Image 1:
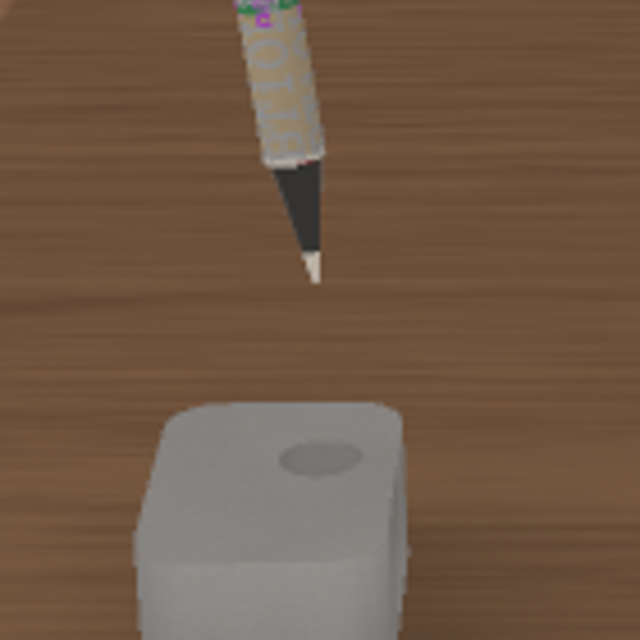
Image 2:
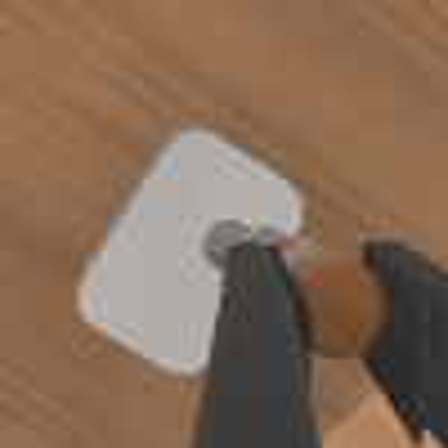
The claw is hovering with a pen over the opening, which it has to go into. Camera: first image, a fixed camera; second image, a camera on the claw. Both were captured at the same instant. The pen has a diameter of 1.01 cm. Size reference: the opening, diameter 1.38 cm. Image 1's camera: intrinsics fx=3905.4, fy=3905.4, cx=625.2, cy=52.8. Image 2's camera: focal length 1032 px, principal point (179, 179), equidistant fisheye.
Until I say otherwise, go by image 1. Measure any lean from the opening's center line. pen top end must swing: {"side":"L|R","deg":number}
{"side":"R","deg":6}
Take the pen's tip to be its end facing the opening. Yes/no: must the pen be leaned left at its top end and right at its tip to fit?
no
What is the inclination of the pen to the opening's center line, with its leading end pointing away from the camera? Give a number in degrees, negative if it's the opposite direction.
-6
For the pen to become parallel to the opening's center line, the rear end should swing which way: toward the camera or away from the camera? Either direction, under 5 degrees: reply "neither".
Toward
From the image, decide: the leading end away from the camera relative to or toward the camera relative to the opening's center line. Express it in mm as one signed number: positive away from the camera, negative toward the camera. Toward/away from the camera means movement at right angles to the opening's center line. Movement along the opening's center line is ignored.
6.8
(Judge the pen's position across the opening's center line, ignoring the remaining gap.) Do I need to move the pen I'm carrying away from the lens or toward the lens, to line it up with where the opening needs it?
I need to move it toward the lens.
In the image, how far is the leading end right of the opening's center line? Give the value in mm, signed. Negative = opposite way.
0.9
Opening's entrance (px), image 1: (320, 458)
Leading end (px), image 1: (316, 281)
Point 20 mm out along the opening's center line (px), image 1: (314, 346)
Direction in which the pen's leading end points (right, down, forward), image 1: [0.14, 0.96, 0.25]
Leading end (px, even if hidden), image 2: (257, 245)
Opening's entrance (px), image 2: (230, 246)
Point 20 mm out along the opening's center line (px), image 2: (237, 262)
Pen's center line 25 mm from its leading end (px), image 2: (265, 251)
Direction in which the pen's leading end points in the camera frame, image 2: [0.01, 0.02, 1.00]
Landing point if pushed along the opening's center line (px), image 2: (245, 224)
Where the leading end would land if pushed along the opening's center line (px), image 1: (325, 440)
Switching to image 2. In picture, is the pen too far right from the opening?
Yes
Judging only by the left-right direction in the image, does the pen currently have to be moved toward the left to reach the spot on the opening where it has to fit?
Yes
